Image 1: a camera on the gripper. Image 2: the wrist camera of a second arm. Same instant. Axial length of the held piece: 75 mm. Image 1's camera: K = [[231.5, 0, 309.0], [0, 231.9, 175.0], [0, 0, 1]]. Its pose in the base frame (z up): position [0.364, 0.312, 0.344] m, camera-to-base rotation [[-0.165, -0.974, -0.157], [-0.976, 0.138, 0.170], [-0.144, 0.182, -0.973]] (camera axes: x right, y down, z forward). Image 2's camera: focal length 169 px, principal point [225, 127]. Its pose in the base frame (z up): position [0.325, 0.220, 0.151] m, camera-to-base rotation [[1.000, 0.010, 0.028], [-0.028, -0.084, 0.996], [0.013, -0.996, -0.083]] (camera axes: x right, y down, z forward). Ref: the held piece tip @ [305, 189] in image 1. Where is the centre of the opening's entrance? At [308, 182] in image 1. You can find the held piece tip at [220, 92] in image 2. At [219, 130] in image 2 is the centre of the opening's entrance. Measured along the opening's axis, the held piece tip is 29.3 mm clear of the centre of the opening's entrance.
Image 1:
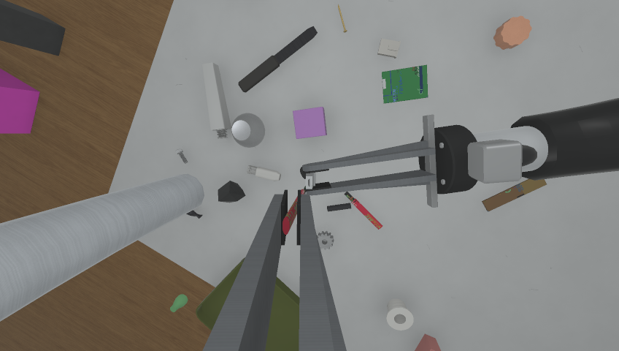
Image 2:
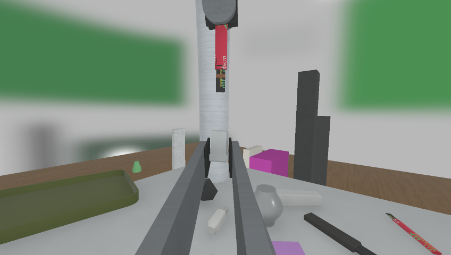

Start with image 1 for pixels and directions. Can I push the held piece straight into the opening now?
Yes. It's lined up and straight, so push it straight in.
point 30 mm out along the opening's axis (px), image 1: [305, 190]
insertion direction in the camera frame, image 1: [0.10, -0.17, 0.98]
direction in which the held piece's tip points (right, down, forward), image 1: [0.10, -0.17, 0.98]
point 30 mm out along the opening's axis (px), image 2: [220, 91]
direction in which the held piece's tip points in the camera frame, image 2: [-0.02, 0.99, 0.13]
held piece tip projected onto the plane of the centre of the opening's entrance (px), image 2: [220, 130]
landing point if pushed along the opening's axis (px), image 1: [308, 182]
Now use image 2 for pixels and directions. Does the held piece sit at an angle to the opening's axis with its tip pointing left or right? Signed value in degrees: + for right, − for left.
0
